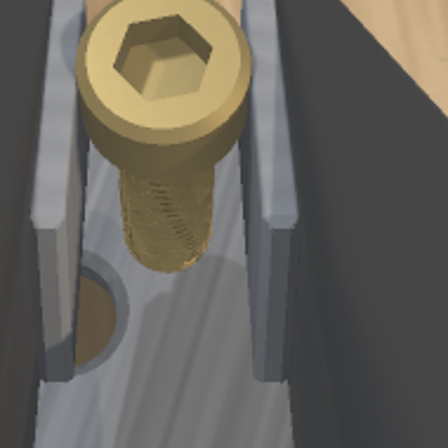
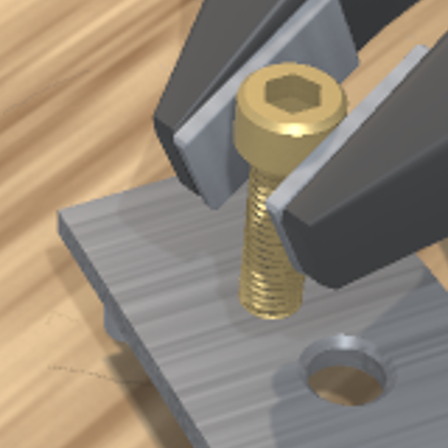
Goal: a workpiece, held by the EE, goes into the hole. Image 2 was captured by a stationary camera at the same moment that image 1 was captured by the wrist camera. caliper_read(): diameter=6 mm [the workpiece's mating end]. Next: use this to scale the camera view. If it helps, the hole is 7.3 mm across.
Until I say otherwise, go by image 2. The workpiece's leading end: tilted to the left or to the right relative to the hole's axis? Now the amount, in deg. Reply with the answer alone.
1 deg left
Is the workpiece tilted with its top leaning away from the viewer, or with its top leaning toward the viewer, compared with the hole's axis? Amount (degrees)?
1 deg toward
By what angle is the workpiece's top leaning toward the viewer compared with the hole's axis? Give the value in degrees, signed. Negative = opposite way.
1
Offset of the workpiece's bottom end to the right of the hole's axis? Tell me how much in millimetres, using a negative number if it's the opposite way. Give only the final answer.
-7.6
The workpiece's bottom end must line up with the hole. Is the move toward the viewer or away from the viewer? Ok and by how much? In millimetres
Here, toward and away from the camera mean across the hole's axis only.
1.9 mm toward
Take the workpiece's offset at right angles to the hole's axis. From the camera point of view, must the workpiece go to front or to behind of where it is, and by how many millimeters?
To front, 1.9 mm
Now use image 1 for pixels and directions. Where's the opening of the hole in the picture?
[64, 310]
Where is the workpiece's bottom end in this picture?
[167, 231]
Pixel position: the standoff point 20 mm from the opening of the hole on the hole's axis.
[49, 200]
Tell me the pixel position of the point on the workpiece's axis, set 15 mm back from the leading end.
[165, 138]
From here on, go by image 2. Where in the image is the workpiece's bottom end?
[269, 298]
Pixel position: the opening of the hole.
[347, 370]
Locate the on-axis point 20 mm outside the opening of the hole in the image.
[365, 212]
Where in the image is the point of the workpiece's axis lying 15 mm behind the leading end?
[283, 180]
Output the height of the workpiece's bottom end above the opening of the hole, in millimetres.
6.3
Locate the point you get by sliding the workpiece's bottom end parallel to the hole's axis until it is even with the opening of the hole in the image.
[266, 345]
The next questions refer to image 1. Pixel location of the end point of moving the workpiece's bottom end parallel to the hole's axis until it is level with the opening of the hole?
[166, 263]
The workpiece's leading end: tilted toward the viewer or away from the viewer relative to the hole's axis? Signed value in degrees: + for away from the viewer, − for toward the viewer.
0
